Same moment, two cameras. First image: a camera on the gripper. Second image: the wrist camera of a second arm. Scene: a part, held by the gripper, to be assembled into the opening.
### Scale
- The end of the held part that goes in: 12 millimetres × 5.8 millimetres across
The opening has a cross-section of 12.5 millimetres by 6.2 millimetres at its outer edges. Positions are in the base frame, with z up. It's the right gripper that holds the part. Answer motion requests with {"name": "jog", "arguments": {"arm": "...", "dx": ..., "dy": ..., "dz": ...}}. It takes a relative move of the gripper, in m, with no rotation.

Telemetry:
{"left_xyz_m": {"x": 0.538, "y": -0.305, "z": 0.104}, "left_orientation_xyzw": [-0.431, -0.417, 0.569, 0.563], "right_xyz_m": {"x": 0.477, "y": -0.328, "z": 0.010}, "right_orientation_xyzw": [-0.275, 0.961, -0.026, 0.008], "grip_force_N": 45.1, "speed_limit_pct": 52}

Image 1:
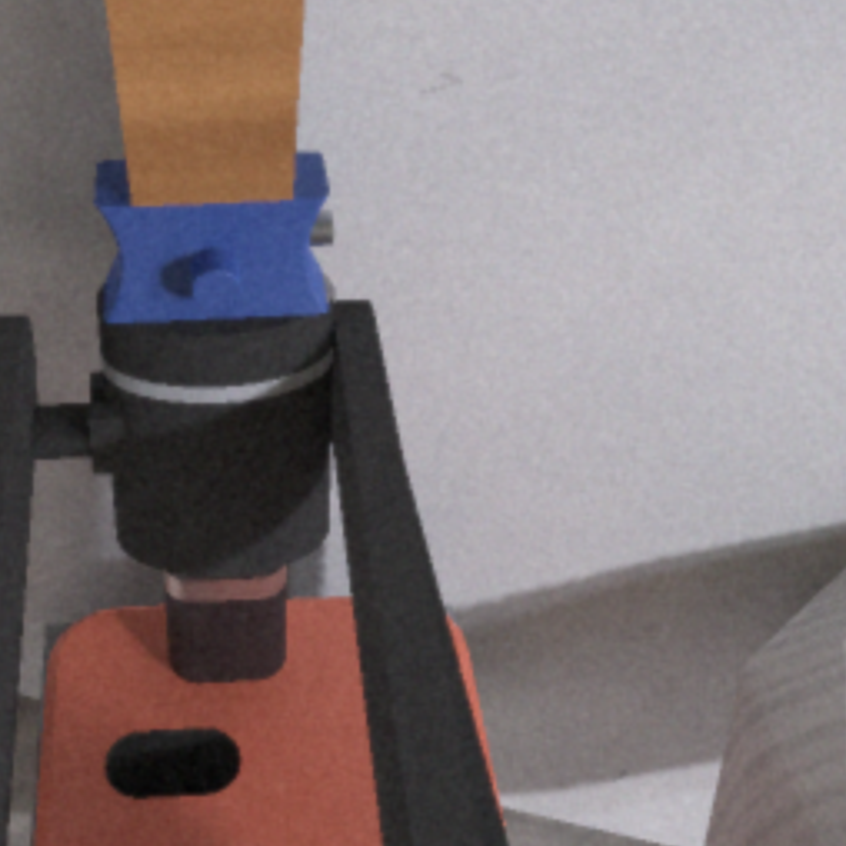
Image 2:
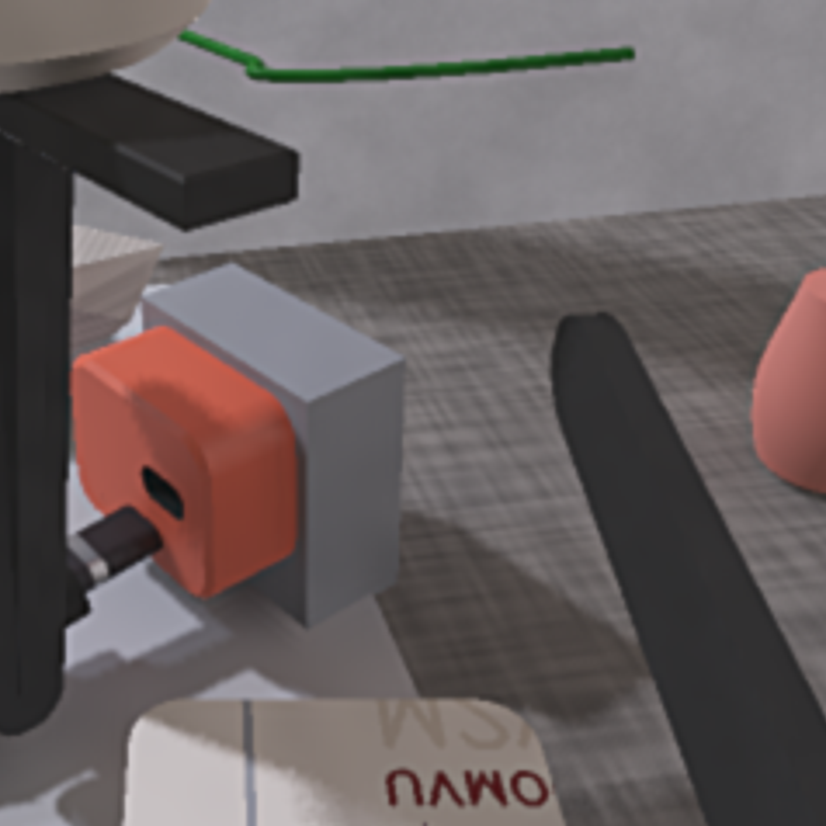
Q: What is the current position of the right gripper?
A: {"x": 0.477, "y": -0.328, "z": 0.010}
